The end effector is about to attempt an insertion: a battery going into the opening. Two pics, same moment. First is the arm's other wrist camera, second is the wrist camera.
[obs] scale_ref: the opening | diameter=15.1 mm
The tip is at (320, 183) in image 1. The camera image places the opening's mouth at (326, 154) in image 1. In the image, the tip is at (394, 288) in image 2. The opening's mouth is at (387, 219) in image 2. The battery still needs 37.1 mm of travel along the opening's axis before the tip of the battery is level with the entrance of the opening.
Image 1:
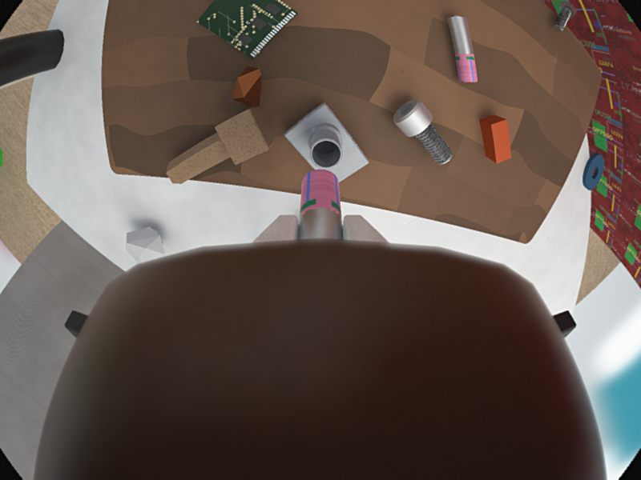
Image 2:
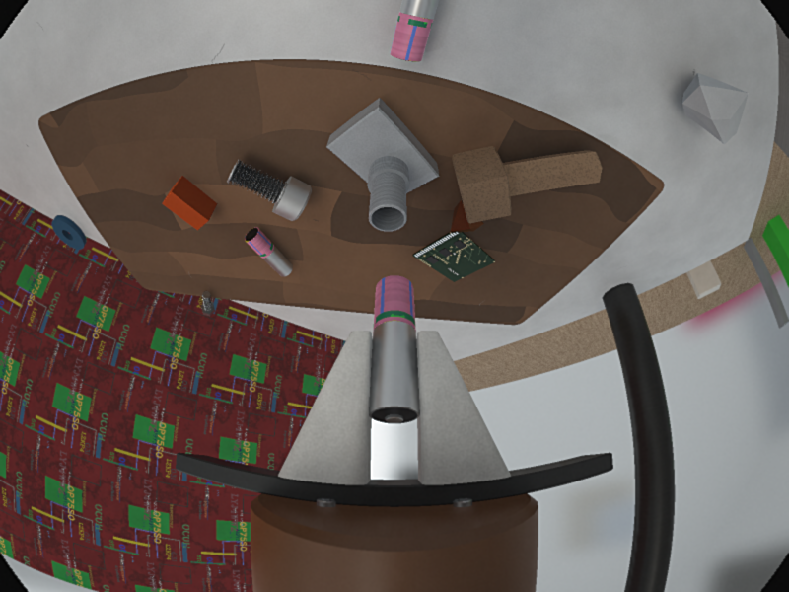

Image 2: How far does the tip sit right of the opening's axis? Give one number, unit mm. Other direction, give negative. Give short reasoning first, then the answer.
Tip at (394, 288), opening at (387, 219)
Gap along the axis ≈ 37.1 mm
Pushed straight in, it lands at (394, 218)
Its miss has a component of 6.8 px right
Scale that way ≈ 2.21 px/mm
Offset = 6.8 / 2.21 = 3.1 mm
Final answer: 3.1
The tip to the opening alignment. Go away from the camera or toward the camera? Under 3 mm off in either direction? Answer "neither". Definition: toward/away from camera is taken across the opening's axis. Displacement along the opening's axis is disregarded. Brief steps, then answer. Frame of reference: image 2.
Image 2: tip at (394, 288), opening at (387, 219)
Image 1: tip at (320, 183), opening at (326, 154)
Let g be the gap along the axis, d the offset away from image 2's camera, and s the offset to the right in image 2
s ≈ 3.1 mm
In image 2 it looks 26.1 mm out along the axis: 0.71 g + 0.71 d - 0.01 s = 26.1
In image 1 it looks 11.2 mm out along the axis: 0.31 g - 0.95 d - 0.09 s = 11.2
Solving: g = 36.9 mm, d = -0.1 mm
Final answer: neither
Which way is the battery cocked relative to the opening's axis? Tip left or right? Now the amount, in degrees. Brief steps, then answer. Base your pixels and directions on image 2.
Tip at (394, 288)
50 mm back along its center line: (394, 416)
If it were straight, that would be at (394, 424)
The difference has a component of 0.9 px left
At about 3.38 px/mm, that's 0.9 / 3.38 = 0.3 mm
Its back end leans asin(0.3 / 50) = 0° that way
Final answer: 0°
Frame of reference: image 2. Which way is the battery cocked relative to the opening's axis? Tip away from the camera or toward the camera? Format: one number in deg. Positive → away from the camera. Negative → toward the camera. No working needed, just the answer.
13
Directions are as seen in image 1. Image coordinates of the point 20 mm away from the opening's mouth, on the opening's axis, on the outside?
(327, 167)
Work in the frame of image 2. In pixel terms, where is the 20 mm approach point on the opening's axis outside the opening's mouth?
(387, 253)
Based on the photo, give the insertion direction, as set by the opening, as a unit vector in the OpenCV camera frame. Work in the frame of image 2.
[0.00, -0.87, 0.50]
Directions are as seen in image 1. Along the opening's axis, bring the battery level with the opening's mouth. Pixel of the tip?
(320, 154)
